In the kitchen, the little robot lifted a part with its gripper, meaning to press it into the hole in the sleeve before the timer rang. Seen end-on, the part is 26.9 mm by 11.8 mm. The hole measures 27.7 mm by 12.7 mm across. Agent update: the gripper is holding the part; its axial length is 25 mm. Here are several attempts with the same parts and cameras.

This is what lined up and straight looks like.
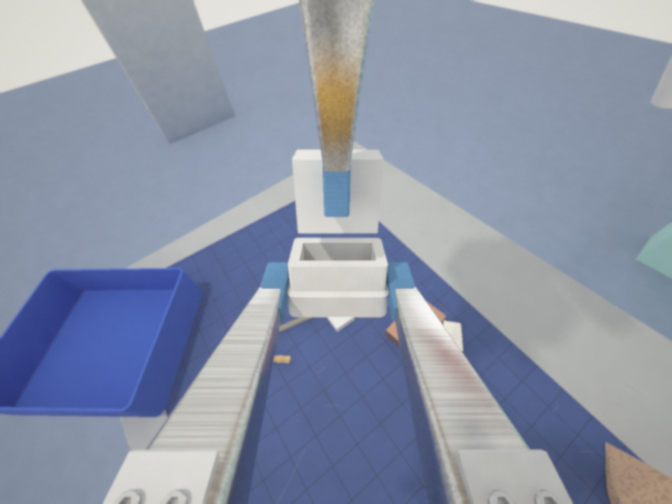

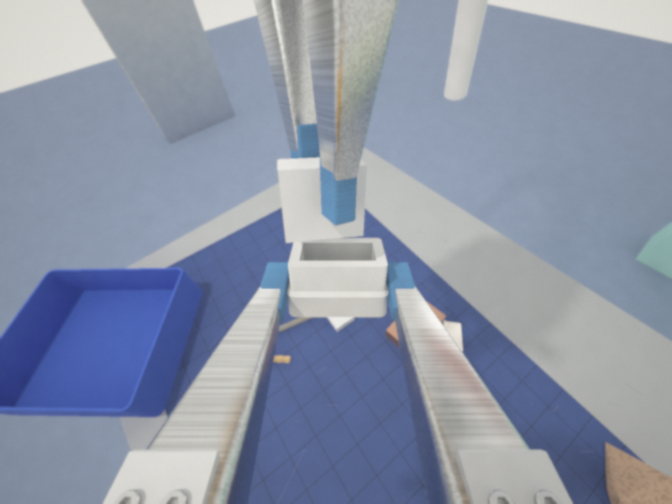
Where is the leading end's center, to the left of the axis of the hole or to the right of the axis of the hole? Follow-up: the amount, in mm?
5 mm left
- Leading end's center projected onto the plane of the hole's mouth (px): (323, 251)

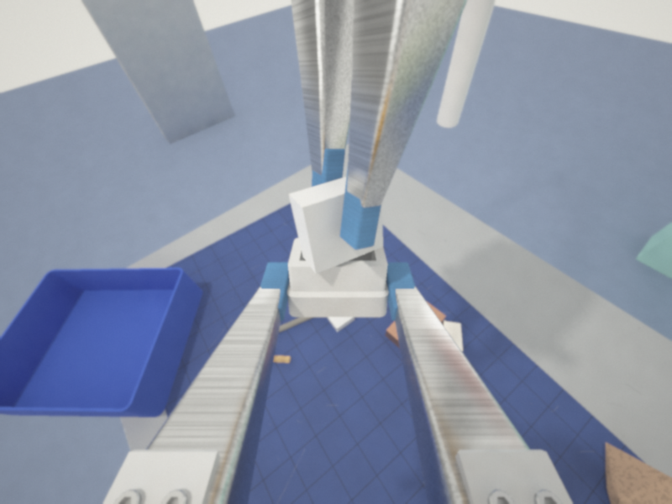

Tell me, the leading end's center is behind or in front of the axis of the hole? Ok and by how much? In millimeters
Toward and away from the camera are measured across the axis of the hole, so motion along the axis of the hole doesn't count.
3 mm in front

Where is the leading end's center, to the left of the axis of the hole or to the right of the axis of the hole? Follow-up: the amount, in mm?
2 mm right
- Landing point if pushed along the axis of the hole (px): (343, 256)

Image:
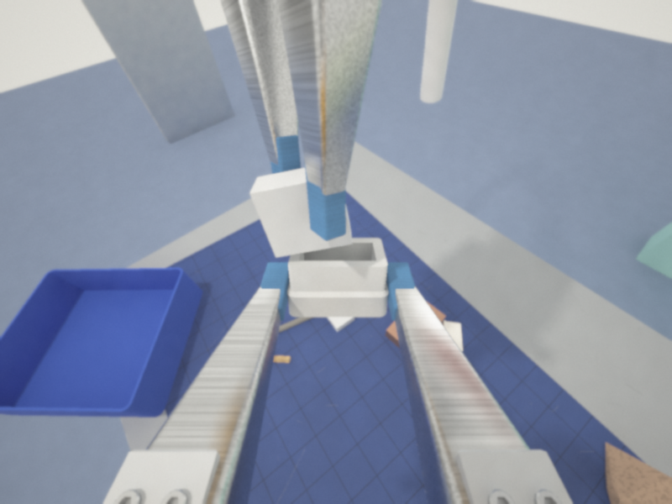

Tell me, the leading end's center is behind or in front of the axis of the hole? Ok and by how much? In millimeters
2 mm in front

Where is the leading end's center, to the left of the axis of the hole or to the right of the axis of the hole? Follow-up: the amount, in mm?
9 mm left
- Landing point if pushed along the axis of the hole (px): (315, 255)

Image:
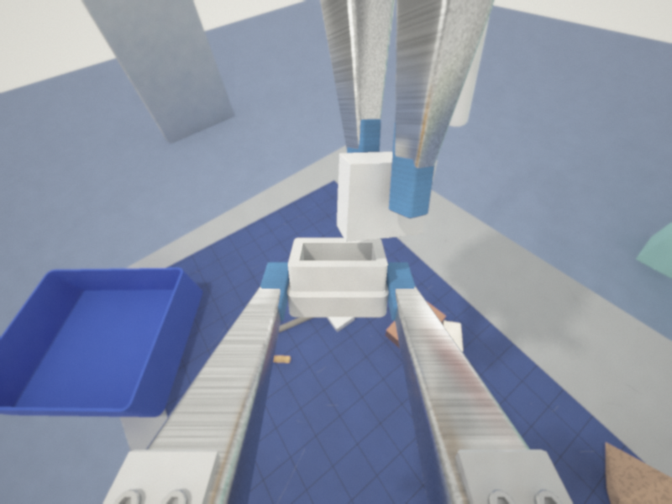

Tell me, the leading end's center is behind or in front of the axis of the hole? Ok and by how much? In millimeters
2 mm in front

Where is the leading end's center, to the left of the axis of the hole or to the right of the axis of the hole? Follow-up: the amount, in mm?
14 mm right
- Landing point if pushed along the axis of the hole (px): (376, 256)

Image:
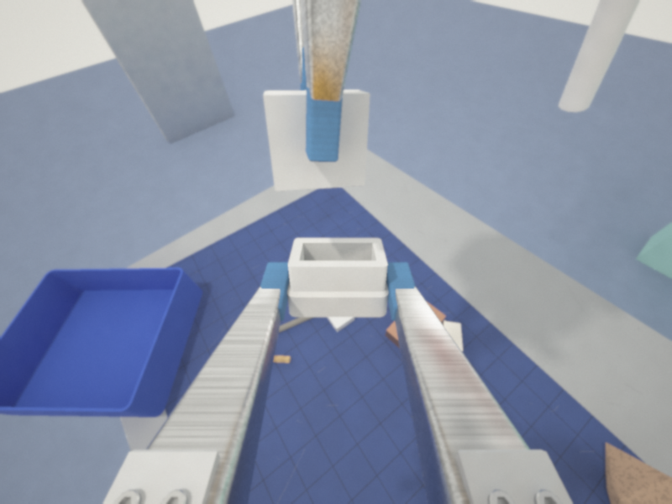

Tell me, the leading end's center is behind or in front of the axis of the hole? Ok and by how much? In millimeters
3 mm in front

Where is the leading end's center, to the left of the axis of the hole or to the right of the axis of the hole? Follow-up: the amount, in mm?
6 mm left
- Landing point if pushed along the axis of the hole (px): (321, 256)

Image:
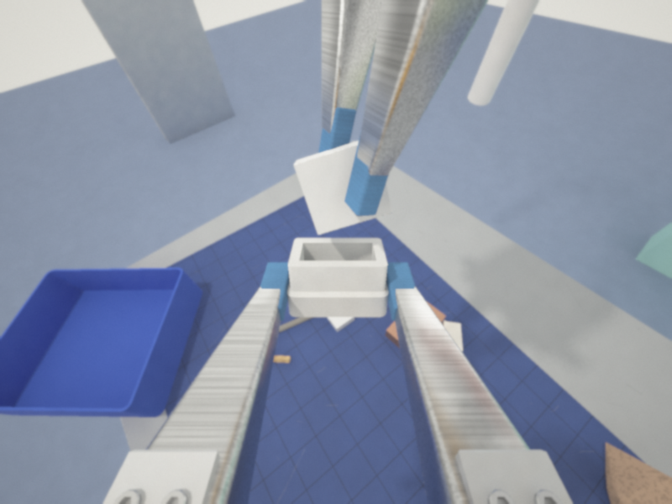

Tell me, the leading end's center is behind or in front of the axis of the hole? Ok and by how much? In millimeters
3 mm behind

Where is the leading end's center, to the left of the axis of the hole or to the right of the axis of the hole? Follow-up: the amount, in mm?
6 mm right
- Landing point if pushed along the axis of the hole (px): (352, 246)
